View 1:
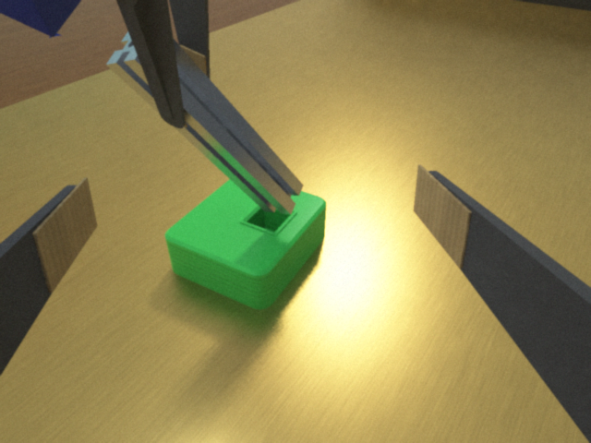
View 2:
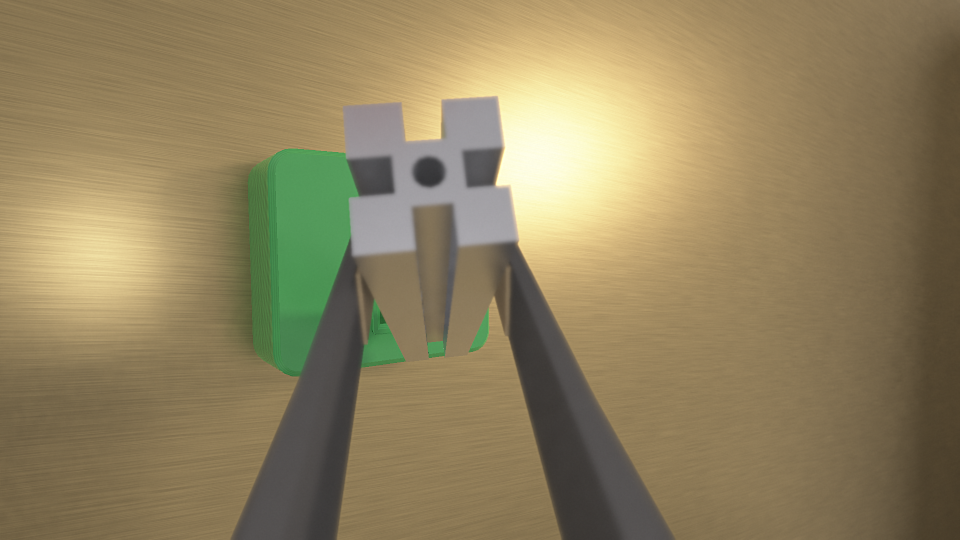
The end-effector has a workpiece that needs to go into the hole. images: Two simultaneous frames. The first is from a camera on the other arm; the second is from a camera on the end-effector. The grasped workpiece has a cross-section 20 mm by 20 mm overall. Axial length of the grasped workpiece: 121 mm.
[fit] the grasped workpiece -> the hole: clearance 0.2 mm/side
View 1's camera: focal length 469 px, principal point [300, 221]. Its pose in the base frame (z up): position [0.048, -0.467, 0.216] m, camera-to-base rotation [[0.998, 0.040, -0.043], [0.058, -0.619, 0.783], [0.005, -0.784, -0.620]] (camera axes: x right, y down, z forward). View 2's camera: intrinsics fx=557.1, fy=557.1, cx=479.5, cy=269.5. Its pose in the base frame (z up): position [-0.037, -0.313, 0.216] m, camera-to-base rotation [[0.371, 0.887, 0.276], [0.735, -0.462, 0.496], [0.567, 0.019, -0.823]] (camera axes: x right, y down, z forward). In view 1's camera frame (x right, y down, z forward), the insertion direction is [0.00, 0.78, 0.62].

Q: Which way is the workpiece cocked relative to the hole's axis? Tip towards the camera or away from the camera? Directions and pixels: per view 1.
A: Away

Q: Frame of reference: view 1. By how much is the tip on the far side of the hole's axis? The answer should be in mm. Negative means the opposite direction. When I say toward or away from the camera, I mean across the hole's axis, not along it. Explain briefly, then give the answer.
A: View 1: tip at [284, 198], hole at [268, 216]
View 2: tip at [433, 328], hole at [407, 293]
Let g be the gap along the axis, d the offset away from view 1's camera, and s the offset to the right in view 1
s ≈ 9.7 mm
In view 1 it looks 10.0 mm out along the axis: 0.79 g + 0.61 d - 0.01 s = 10.0
In view 2 it looks 10.6 mm across the axis (down is positive): -0.66 d + 0.75 s = 10.6
Solving: g = 16.7 mm, d = -5.0 mm
So: -5.0

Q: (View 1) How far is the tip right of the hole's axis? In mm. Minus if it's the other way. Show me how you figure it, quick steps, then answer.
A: Tip at [284, 198], hole at [268, 216]
Gap along the axis ≈ 16.7 mm
Pushed straight in, it lands at [284, 220]
Its miss has a component of 15.6 px right
Scale that way ≈ 1.62 px/mm
Offset = 15.6 / 1.62 = 9.6 mm
So: 9.6

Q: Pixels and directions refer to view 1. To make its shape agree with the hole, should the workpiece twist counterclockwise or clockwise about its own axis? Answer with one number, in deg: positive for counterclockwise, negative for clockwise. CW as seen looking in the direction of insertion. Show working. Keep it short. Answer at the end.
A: Across its tip, its midline runs from [277, 213] to [290, 184]
Matched to the hole, that would run from [277, 213] to [290, 184]
So it's rolled about 0°
So: 0

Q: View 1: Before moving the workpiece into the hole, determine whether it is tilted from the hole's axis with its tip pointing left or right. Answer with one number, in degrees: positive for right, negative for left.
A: 30

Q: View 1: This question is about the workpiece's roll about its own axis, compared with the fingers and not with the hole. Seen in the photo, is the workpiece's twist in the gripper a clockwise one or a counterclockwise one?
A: It's a counterclockwise twist.

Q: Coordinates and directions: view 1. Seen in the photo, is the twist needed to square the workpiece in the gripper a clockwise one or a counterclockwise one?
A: It's a clockwise twist.

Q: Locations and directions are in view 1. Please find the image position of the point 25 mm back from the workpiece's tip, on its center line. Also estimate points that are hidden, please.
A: [261, 175]

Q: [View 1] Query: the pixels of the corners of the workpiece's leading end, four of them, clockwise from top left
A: [277, 183], [303, 185], [291, 214], [264, 211]

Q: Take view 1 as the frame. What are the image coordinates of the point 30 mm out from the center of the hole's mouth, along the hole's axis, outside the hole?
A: [266, 175]

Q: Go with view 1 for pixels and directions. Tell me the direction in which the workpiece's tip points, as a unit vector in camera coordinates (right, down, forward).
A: [0.48, 0.48, 0.73]

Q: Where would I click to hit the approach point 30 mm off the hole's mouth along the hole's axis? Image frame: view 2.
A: [452, 298]

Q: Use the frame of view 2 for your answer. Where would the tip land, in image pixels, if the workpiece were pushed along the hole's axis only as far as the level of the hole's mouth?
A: [410, 323]

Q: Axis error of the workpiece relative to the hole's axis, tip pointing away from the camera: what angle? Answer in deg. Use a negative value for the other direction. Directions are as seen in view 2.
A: 32

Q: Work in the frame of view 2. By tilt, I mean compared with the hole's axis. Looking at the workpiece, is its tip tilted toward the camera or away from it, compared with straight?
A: away
